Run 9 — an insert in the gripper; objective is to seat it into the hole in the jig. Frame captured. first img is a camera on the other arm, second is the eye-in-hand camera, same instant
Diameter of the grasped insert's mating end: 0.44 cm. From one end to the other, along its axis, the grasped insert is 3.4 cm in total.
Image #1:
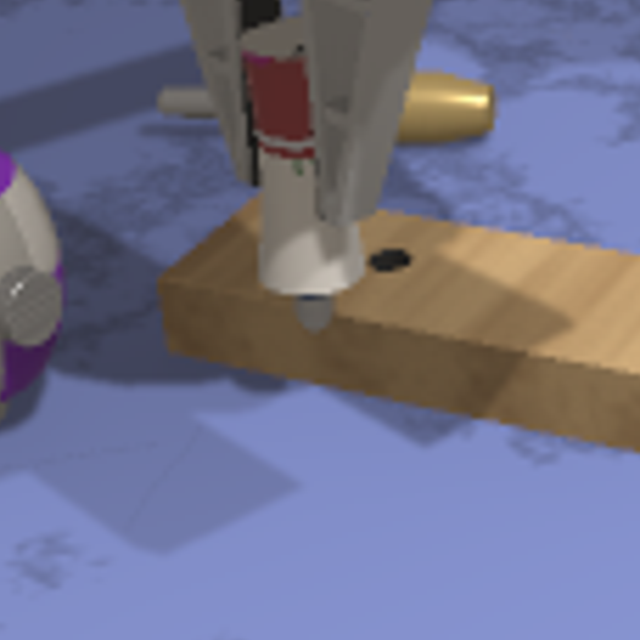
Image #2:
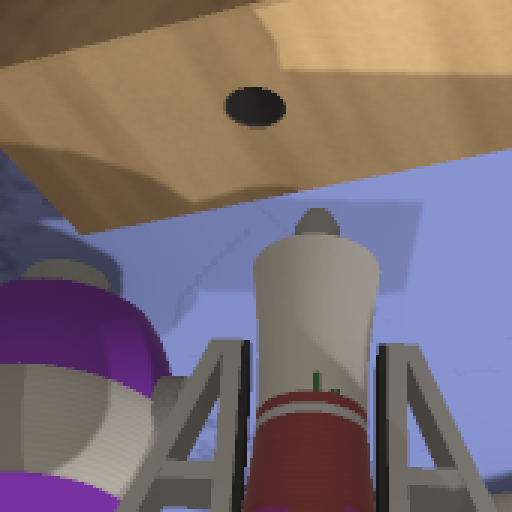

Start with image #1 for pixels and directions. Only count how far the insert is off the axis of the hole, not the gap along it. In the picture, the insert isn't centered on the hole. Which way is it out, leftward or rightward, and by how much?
Leftward, 9.1 mm
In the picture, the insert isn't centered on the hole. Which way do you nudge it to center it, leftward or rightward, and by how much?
Rightward, 9.1 mm
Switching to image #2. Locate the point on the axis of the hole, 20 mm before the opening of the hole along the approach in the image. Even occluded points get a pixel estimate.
(242, 308)
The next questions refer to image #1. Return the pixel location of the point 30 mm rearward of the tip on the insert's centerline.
(298, 71)
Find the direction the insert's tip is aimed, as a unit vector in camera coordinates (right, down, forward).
[0.04, 0.91, 0.42]
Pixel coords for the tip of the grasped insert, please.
(315, 325)
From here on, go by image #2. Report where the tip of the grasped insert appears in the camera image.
(318, 216)
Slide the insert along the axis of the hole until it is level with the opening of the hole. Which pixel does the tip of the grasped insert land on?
(318, 214)
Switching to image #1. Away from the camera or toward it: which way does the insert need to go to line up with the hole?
away
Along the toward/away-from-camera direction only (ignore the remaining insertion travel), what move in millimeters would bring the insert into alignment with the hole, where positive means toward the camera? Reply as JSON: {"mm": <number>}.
{"mm": -13.6}
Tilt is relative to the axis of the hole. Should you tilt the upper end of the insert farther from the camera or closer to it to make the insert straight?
closer
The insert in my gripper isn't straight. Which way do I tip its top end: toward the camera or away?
Toward the camera.
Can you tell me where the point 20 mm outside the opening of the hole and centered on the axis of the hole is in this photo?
(373, 102)
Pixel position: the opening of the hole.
(389, 260)
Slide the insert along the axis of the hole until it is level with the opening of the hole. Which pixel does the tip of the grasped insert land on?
(315, 326)
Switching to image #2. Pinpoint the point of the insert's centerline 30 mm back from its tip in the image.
(309, 500)
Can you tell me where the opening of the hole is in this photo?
(255, 108)
